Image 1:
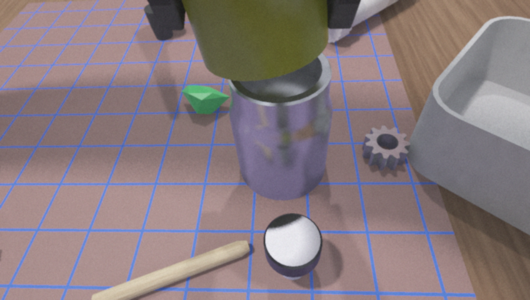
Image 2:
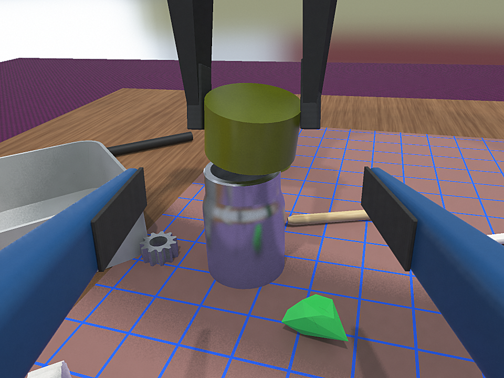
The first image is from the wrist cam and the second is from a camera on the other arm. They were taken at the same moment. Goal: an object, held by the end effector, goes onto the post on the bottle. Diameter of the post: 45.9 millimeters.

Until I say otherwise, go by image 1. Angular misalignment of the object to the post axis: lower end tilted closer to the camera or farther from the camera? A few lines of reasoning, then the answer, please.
If it were straight, the object would be seen about 56° from end-on
It's seen about 63° from end-on
Its top leans 63 - 56 = 7° farther from the camera, so its lower end points closer to the camera
So: closer
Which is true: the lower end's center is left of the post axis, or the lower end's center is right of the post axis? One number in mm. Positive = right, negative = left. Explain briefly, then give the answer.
Lower end at (264, 45), post at (279, 68)
Gap along the axis ≈ 11.6 mm
Pushed straight on, it lands at (266, 68)
Its miss has a component of 12.7 px left
Scale that way ≈ 2.27 px/mm
Offset = 12.7 / 2.27 = 5.6 mm
So: -5.6
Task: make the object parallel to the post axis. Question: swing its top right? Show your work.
Lower end at (264, 45)
10 mm back along its center line: (260, 21)
If it were straight, that would be at (263, 23)
The difference has a component of 3.1 px left
At about 2.55 px/mm, that's 3.1 / 2.55 = 1.2 mm
Its top leans asin(1.2 / 10) = 7° that way, so its lower end points right
So: yes
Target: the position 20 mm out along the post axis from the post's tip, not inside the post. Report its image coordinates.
(277, 26)
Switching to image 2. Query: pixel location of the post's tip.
(242, 167)
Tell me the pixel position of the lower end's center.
(250, 150)
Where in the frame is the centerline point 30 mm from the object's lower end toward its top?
(253, 101)
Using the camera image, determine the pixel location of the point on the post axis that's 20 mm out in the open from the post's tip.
(240, 135)
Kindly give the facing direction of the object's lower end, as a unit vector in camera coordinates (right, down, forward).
[-0.06, 0.81, 0.58]
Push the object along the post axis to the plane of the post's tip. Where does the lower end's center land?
(250, 168)
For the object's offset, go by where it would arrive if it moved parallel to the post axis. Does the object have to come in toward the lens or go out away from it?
out
